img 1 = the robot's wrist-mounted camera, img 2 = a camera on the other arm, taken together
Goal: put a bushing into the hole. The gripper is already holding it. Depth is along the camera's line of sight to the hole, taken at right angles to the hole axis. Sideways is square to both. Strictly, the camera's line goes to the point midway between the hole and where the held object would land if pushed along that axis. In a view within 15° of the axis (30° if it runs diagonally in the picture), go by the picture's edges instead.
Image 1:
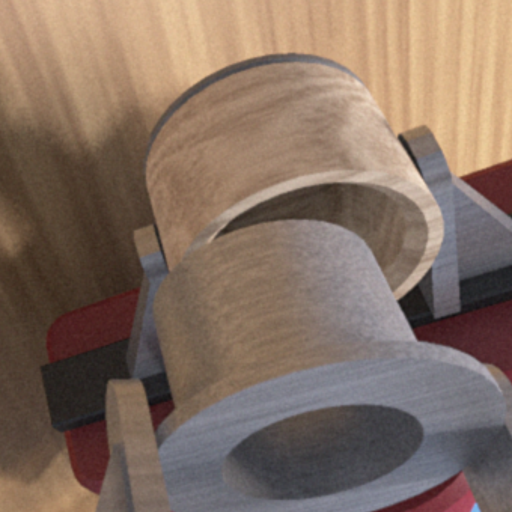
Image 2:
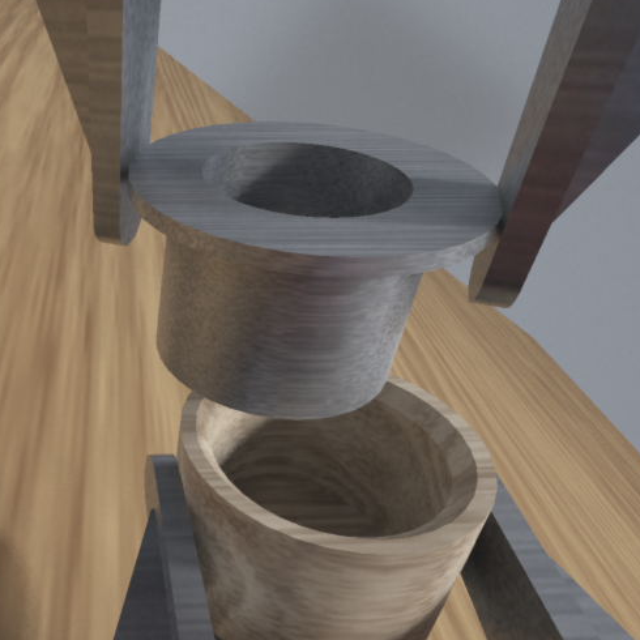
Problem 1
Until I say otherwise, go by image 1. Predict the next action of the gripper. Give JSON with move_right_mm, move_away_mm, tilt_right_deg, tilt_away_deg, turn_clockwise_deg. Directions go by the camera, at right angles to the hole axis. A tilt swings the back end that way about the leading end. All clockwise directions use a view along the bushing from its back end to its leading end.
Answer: {"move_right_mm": 6.5, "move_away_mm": 8.0, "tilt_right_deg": 0, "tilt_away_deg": -1, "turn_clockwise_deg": 0}
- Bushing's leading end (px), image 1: (261, 295)
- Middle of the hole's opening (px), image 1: (305, 266)
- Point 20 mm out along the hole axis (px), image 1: (357, 391)
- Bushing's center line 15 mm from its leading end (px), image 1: (298, 397)
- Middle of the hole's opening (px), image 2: (329, 437)
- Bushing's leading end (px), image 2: (267, 347)
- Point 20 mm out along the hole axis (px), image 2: (369, 295)
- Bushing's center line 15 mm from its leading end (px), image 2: (290, 238)
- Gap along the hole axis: 8.1 mm
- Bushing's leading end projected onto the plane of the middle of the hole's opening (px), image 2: (257, 398)
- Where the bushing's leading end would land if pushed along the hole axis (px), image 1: (244, 248)
